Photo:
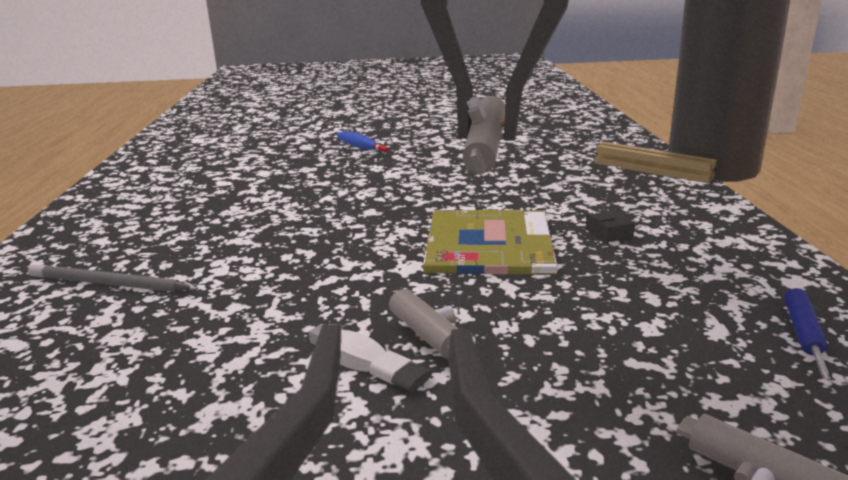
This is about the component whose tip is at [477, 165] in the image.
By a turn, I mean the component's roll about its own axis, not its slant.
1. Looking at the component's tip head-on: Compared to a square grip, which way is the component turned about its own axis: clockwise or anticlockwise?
Anticlockwise
